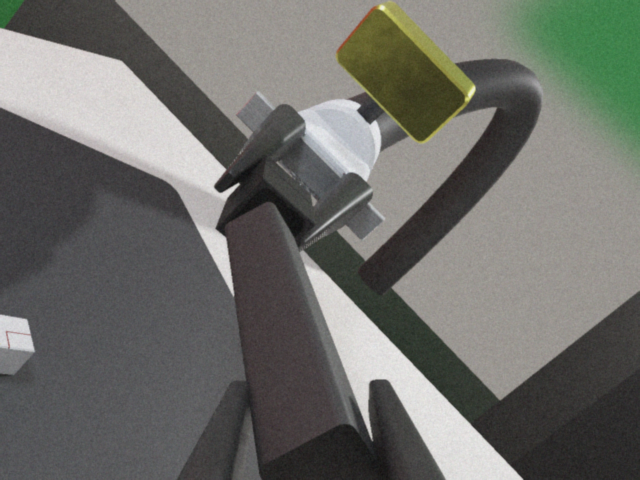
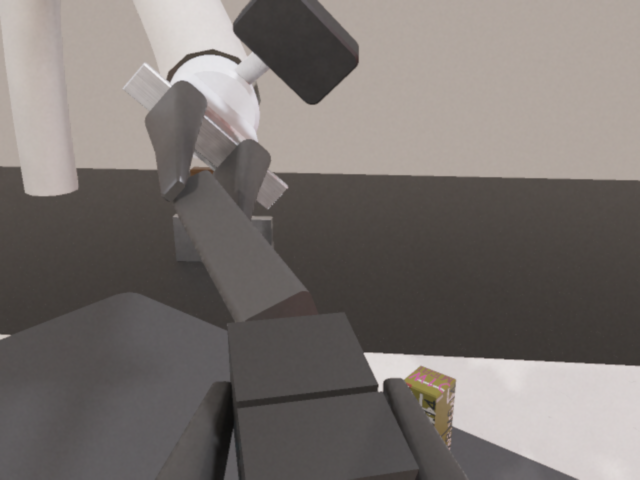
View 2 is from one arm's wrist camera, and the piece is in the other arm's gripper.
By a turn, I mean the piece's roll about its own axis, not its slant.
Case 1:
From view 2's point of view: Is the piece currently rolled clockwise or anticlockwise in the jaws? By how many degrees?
26.2 deg clockwise
